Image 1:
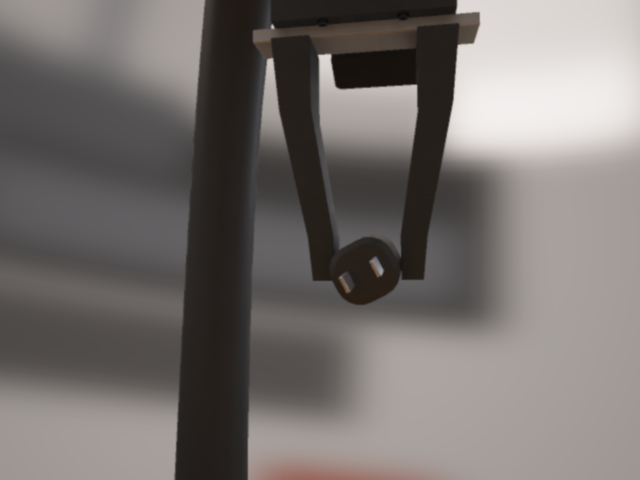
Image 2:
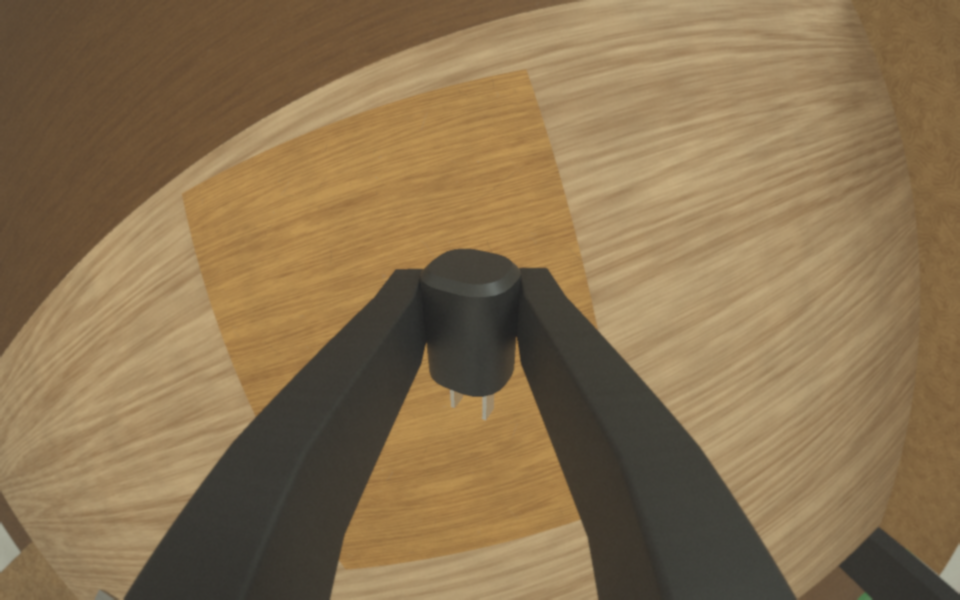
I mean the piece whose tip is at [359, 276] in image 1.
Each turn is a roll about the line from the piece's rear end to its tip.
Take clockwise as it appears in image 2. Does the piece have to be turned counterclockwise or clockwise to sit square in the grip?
Counterclockwise

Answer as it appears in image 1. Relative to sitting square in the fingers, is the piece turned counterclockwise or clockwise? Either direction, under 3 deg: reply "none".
Counterclockwise

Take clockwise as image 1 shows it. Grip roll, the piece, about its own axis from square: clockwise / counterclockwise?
Counterclockwise

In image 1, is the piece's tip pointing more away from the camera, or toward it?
Toward
